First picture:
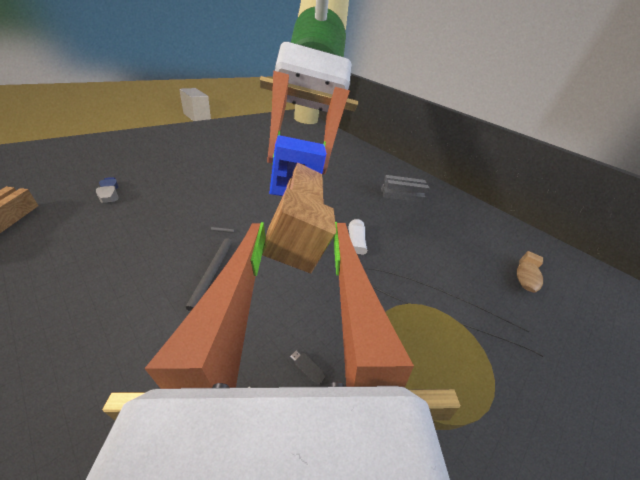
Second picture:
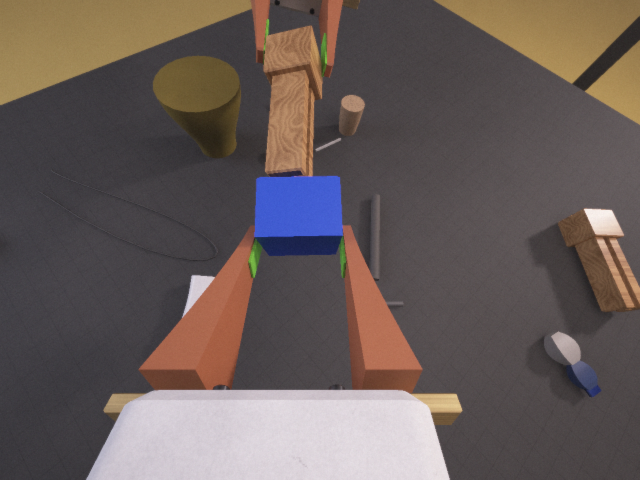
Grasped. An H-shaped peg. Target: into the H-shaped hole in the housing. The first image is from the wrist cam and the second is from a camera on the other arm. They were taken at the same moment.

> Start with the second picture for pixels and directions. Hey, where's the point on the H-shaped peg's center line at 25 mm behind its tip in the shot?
(291, 147)

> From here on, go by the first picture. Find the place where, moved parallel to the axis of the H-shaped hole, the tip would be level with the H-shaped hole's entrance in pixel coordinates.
(304, 176)

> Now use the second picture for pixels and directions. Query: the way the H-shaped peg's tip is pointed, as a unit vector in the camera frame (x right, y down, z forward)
[-0.02, 0.96, -0.27]

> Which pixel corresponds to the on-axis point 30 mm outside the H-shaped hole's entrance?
(308, 154)

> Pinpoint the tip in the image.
(289, 180)

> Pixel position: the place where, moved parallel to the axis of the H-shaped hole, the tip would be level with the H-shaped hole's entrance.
(289, 193)

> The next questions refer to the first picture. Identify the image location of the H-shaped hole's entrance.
(291, 175)

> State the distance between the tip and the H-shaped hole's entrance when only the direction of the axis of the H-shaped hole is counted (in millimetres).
9.7

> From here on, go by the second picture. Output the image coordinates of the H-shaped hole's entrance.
(308, 194)

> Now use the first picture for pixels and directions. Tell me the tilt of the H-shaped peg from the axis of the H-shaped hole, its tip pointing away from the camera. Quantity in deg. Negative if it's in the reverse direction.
0

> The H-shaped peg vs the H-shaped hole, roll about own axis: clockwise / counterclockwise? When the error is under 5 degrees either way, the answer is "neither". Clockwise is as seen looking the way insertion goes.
Clockwise

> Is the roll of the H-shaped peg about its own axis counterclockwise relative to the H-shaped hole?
No

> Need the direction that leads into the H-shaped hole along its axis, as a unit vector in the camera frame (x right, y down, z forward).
[-0.05, -0.54, 0.84]

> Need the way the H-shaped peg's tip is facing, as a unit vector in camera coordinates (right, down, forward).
[-0.01, -0.54, 0.84]

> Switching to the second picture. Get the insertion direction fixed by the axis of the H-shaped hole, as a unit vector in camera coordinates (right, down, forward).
[0.03, 0.96, -0.26]

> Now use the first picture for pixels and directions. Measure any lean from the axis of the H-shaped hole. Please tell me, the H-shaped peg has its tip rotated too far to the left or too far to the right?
Too far to the right.

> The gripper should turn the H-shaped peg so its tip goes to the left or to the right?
So the tip goes to the left.

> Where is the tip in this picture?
(304, 179)

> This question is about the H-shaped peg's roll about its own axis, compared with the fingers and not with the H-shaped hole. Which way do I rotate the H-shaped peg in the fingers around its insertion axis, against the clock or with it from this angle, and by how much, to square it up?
Against the clock, 27°

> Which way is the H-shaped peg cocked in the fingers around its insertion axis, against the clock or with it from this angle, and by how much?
With the clock, 27°

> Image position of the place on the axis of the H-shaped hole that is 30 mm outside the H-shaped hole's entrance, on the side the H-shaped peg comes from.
(289, 187)

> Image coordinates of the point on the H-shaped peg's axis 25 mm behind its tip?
(303, 189)
